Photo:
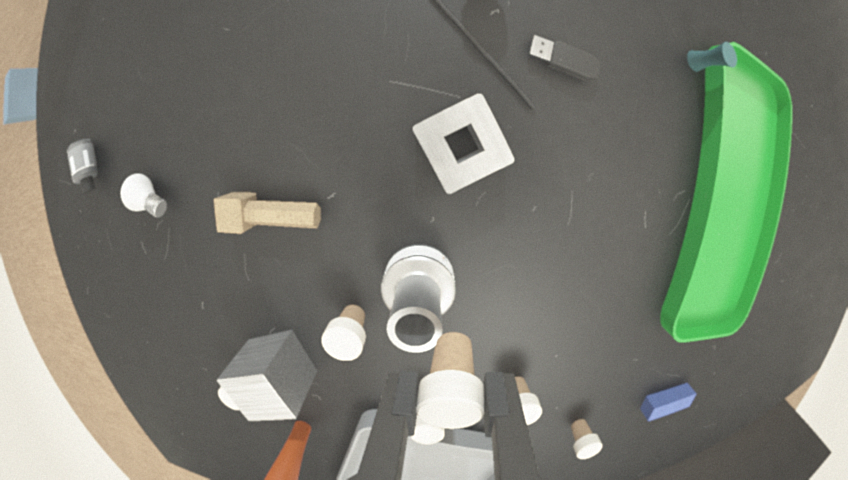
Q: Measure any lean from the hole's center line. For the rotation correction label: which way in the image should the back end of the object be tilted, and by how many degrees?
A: Right, 5°
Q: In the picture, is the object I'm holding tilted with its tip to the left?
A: No
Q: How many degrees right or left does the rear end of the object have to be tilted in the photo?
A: 5° right.
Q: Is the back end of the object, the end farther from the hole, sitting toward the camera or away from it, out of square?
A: Away from it
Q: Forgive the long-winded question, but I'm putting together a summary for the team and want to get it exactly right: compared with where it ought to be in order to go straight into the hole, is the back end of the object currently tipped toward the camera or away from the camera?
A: Away
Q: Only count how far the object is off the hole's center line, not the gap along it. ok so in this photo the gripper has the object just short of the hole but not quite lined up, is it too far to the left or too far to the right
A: too far to the right
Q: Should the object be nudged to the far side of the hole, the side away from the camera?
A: No
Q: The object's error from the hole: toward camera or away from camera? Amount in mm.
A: Away from camera, 1.5 mm.
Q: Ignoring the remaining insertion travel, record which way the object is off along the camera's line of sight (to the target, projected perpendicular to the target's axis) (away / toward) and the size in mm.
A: Away, 1.5 mm
